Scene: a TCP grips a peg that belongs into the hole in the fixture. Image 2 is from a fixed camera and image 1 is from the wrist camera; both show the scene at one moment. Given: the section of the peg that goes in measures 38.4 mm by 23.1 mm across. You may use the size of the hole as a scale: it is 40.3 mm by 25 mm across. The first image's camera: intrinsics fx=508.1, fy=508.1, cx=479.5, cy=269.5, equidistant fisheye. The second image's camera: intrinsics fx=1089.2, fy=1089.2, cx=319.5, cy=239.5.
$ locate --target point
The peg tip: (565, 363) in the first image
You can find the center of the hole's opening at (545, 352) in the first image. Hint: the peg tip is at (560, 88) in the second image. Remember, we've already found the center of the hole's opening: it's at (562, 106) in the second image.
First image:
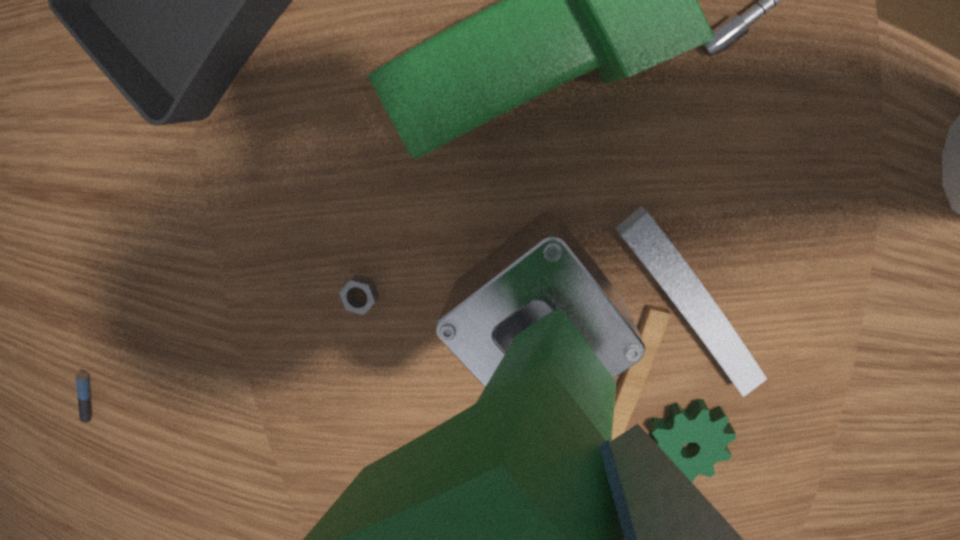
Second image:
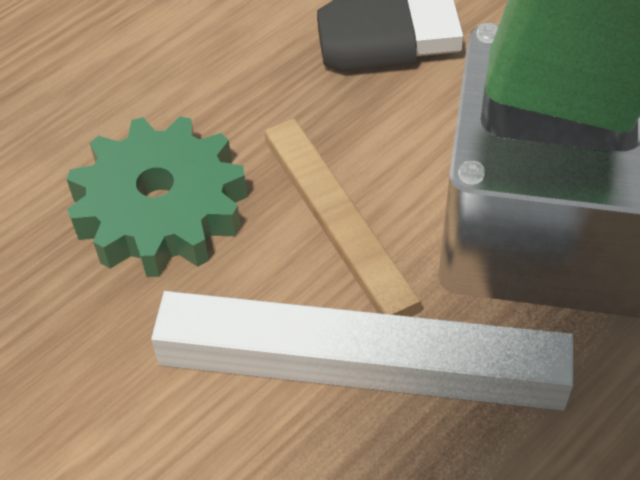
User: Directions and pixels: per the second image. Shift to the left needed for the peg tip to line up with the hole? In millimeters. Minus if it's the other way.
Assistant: -1.6
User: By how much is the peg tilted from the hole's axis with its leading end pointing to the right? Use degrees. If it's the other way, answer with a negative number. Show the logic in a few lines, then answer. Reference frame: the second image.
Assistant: Leading end at (560, 88)
20 mm back along its center line: (587, 27)
If it were straight, that would be at (573, 30)
The difference has a component of 13.2 px to the right
At about 4.26 px/mm, that's 13.2 / 4.26 = 3.1 mm
Its tail end leans asin(3.1 / 20) = 9° that way, so its leading end points to the left
So: -9
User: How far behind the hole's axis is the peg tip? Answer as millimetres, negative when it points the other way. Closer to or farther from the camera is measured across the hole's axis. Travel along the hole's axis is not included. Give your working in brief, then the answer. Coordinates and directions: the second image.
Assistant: The second image: leading end at (560, 88), hole at (562, 106)
The first image: leading end at (565, 363), hole at (545, 352)
Let g be the gap along the axis, d the offset away from the second image's camera, and s the offset to the right in the second image
s ≈ -1.6 mm
In the second image it looks 4.3 mm out along the axis: 0.69 g + 0.72 d = 4.3
In the first image it looks 6.9 mm across the axis (right is positive): -0.88 d - 0.48 s = 6.9
Solving: g = 13.5 mm, d = -7.0 mm
So: -7.0
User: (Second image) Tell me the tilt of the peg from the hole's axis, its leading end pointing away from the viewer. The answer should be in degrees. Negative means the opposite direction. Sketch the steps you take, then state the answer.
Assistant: If it were straight, the peg would be seen about 45° from end-on
It's seen about 52° from end-on
Its tail end leans 52 - 45 = 7° away from the viewer, so its leading end points toward the viewer
So: -7
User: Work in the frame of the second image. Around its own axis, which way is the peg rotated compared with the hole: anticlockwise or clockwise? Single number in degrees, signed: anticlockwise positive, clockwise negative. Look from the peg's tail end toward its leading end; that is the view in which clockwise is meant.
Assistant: 0
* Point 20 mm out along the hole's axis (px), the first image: (547, 377)
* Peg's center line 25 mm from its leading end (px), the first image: (555, 394)
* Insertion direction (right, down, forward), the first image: [0.10, -0.31, 0.95]
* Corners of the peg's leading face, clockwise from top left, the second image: (492, 45), (630, 78), (631, 134), (486, 100)
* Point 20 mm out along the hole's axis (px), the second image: (574, 52)
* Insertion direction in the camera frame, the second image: [0.02, 0.58, 0.81]
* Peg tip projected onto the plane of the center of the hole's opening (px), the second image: (552, 124)
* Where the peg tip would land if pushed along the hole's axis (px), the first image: (563, 346)
